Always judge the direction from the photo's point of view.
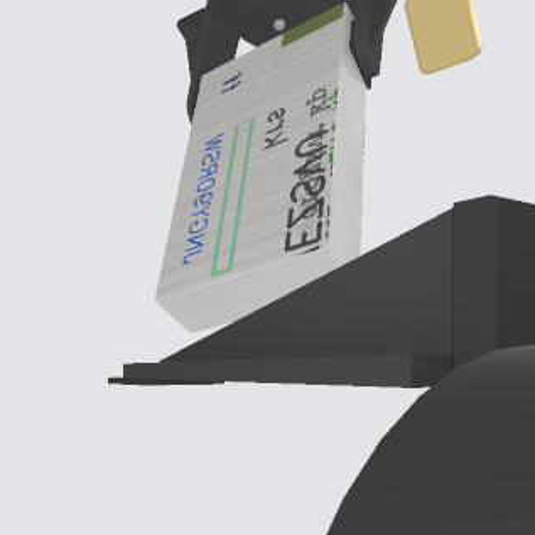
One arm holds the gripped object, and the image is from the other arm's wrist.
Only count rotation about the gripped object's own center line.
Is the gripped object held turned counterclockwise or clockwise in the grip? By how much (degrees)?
Counterclockwise, 4°
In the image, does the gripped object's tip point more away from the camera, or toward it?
Toward
